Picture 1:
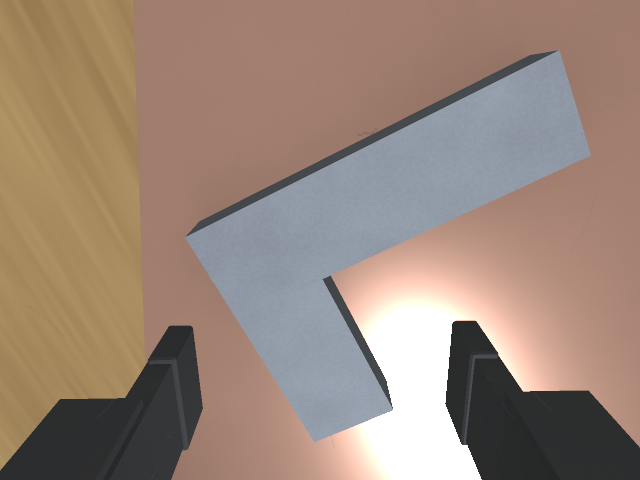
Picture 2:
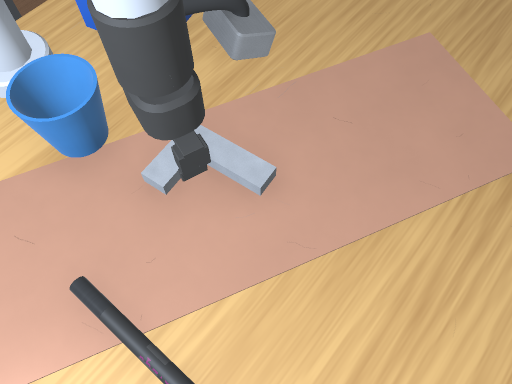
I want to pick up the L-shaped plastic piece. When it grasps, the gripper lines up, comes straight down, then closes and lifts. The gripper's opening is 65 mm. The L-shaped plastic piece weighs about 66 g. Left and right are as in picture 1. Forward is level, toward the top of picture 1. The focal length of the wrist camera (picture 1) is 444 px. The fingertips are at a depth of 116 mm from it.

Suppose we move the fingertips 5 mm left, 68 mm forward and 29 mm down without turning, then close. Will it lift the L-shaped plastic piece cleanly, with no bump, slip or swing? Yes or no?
No

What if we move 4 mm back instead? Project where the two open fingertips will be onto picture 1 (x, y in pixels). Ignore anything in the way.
(199, 379) and (446, 375)

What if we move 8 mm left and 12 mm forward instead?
(162, 327) and (420, 323)

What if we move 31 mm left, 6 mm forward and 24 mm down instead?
(116, 304) and (328, 301)

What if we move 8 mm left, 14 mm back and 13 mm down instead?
(187, 384) and (405, 380)

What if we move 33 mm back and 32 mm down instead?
(230, 394) and (414, 391)

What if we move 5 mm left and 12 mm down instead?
(191, 343) and (419, 340)
